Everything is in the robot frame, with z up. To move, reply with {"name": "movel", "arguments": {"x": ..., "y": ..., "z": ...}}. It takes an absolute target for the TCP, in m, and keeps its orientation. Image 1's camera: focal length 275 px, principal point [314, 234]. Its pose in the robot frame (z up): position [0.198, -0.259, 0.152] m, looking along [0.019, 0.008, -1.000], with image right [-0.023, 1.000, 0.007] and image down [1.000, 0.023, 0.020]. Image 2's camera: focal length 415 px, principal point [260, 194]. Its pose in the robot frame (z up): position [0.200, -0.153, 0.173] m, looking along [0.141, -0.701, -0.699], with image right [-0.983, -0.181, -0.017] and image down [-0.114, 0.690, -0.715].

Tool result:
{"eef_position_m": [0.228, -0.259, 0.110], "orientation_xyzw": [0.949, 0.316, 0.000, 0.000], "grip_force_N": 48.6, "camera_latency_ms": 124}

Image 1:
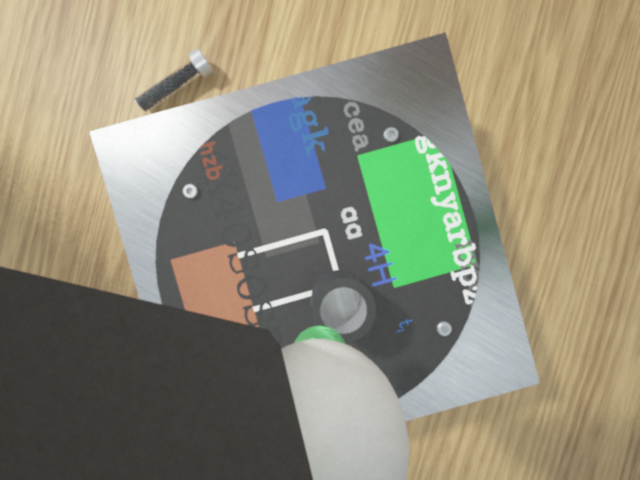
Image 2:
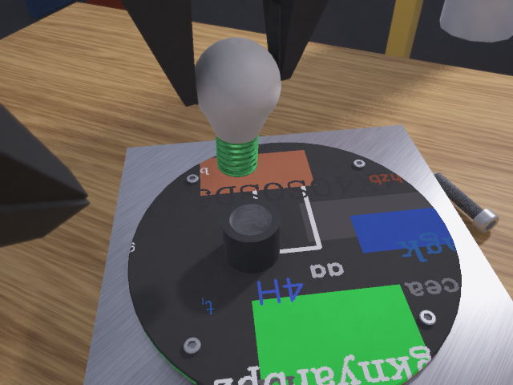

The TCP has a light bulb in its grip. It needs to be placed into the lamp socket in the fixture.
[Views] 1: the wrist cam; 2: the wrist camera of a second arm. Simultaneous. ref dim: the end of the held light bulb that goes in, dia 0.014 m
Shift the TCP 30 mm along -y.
{"name": "movel", "arguments": {"x": 0.228, "y": -0.289, "z": 0.110}}
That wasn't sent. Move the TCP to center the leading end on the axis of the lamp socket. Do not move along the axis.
{"name": "movel", "arguments": {"x": 0.222, "y": -0.251, "z": 0.110}}
